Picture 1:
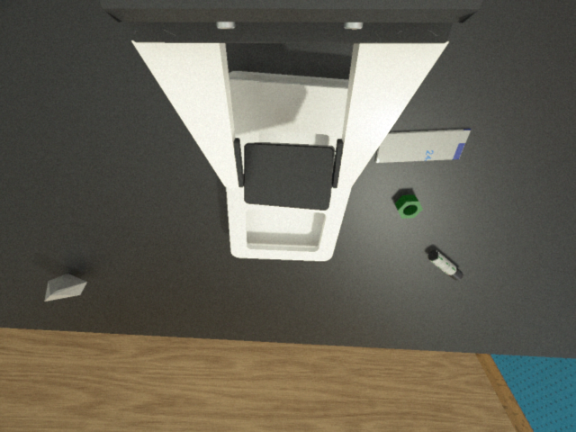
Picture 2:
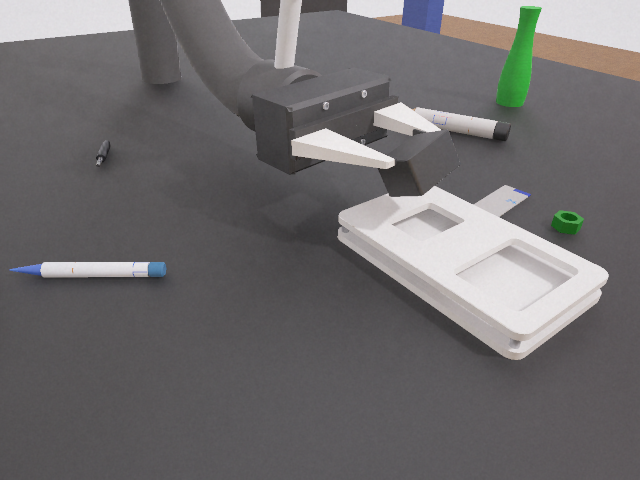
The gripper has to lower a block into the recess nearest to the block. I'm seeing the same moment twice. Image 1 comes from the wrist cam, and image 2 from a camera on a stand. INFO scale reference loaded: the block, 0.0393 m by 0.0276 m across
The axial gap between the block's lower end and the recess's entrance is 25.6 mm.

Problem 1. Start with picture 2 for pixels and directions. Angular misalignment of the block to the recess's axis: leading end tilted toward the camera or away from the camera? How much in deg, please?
toward, 4°
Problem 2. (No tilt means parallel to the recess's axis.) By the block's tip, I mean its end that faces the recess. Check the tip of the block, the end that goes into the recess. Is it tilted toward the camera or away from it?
Toward the camera
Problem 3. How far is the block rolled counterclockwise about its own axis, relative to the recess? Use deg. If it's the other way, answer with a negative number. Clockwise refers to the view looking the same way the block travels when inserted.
4
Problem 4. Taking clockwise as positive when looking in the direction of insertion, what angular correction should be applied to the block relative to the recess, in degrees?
4°
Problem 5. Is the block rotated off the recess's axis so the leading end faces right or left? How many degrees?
right, 27°
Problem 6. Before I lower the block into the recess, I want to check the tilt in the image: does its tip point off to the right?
Yes
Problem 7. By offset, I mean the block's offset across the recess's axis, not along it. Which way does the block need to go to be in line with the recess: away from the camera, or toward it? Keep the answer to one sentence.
It needs to go toward the camera.
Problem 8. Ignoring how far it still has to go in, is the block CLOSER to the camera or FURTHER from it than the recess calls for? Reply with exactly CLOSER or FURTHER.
FURTHER
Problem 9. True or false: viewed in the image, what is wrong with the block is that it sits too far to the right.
False
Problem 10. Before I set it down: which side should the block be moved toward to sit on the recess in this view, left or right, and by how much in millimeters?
Right, 4.1 millimeters
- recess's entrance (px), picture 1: (292, 155)
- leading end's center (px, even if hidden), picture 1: (294, 171)
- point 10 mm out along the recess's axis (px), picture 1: (293, 164)
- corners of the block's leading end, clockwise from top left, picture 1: (259, 143), (334, 146), (329, 199), (258, 193)
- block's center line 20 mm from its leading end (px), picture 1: (287, 176)
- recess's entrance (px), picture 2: (426, 220)
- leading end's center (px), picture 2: (425, 180)
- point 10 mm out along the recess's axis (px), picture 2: (428, 206)
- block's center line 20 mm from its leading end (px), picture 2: (413, 150)
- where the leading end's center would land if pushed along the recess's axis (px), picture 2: (419, 217)
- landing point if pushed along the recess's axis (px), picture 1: (292, 148)
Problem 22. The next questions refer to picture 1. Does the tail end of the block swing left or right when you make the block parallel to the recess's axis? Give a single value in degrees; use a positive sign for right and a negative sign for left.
10
